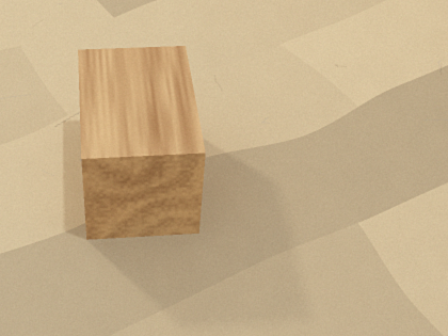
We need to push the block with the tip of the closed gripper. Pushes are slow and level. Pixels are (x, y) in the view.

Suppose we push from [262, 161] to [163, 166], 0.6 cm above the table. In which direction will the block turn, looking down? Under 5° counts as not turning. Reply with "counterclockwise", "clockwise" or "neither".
neither
